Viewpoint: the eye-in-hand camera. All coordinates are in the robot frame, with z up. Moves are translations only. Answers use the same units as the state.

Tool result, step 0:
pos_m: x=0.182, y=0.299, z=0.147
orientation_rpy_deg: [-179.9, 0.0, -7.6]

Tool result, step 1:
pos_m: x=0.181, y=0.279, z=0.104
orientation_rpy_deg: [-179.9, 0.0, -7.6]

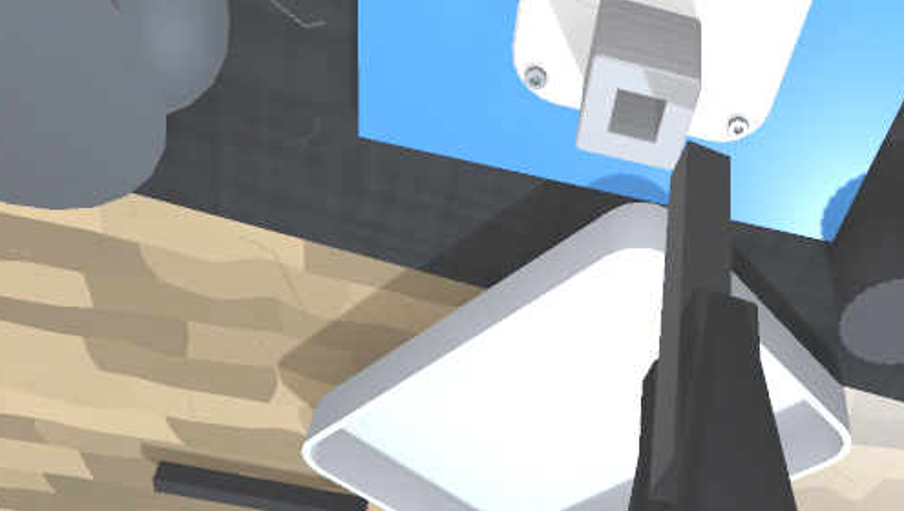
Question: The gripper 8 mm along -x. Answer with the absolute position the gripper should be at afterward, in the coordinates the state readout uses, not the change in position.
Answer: x=0.173, y=0.279, z=0.104
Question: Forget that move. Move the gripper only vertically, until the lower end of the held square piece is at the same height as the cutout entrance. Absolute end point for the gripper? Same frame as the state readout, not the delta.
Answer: x=0.181, y=0.279, z=0.094
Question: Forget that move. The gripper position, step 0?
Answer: x=0.182, y=0.299, z=0.147
